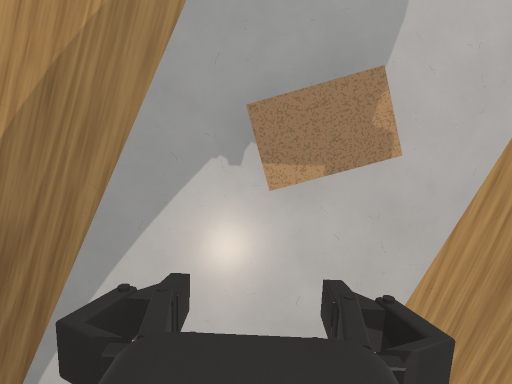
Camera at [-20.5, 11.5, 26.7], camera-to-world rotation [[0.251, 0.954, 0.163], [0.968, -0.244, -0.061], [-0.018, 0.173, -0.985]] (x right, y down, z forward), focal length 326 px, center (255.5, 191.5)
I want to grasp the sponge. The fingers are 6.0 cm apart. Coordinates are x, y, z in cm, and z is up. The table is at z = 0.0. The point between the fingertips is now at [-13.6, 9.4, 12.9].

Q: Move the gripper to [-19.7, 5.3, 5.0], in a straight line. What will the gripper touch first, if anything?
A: Nothing

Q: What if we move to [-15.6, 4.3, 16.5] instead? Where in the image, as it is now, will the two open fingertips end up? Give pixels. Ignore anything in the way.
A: [11, 320] and [183, 328]

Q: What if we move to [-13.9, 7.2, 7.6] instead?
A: [173, 254] and [270, 258]

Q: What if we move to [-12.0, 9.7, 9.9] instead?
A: [214, 290] and [322, 295]
